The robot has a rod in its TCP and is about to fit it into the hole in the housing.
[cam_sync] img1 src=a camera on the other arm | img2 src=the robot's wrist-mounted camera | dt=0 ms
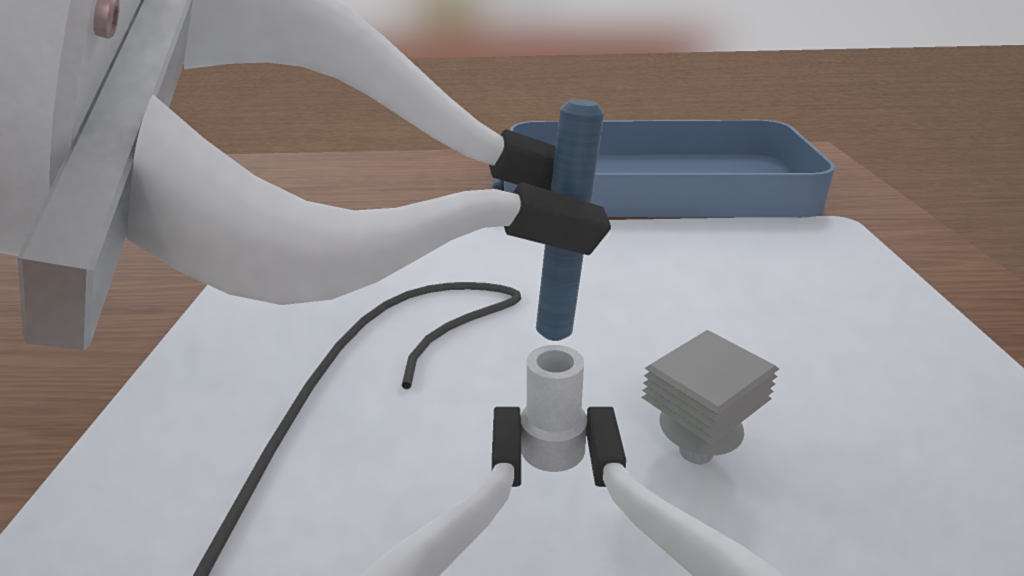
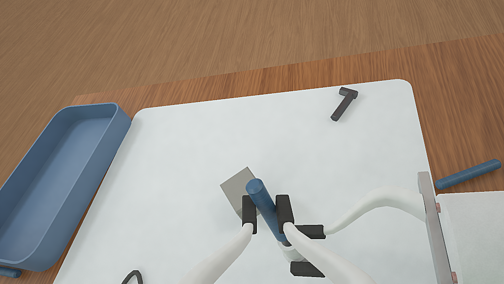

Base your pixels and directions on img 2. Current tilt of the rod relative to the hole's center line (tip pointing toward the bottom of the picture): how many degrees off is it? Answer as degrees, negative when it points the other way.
5

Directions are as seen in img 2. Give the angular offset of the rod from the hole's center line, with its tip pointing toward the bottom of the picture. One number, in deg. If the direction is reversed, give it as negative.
5
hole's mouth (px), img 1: (555,361)
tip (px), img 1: (553,334)
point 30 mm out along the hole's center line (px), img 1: (558,243)
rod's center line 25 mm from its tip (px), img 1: (566,233)
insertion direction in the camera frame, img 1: [0.01, 0.87, 0.49]
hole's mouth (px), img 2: (288,239)
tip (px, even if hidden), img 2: (283,235)
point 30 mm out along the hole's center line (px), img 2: (273,218)
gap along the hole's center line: 6.6 mm
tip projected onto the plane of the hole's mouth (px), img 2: (286,240)
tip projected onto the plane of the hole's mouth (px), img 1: (552,358)
